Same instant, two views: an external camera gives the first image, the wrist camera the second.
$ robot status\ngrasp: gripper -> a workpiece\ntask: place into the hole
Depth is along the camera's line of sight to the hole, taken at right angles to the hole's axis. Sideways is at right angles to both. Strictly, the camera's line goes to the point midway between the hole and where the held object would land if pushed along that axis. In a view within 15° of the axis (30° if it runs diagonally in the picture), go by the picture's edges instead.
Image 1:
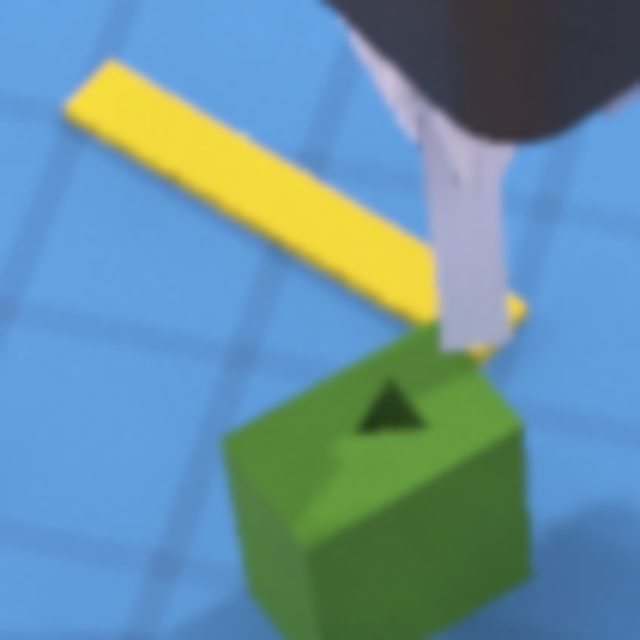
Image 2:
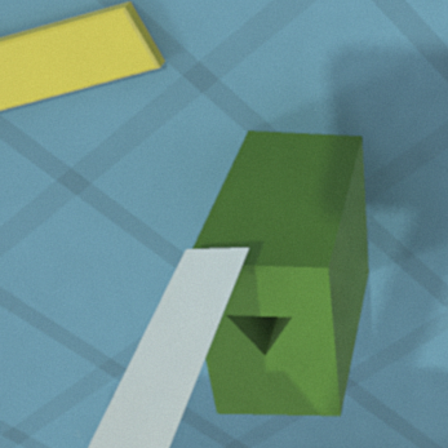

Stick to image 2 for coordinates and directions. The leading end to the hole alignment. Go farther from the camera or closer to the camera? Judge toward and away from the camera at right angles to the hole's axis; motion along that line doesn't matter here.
farther
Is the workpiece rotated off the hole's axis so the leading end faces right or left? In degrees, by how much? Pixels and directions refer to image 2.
0°
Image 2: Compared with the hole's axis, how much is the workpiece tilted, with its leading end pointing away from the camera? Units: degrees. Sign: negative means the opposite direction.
-1
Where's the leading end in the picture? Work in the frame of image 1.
(473, 330)
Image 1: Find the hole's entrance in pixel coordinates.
(391, 413)
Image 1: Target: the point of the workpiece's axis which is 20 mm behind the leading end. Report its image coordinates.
(467, 262)
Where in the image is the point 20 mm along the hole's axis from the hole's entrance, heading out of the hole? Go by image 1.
(384, 346)
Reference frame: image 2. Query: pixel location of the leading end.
(221, 262)
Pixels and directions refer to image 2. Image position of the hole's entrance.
(261, 329)
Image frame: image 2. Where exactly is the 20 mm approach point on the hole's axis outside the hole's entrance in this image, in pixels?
(237, 402)
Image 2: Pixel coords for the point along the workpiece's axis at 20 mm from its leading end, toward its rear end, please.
(190, 335)
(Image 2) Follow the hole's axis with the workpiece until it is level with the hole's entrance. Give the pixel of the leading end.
(225, 254)
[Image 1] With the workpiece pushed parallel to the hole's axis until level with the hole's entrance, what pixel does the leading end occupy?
(474, 339)
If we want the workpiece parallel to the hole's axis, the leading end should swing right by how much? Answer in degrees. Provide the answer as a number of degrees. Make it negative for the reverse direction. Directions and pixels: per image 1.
-1
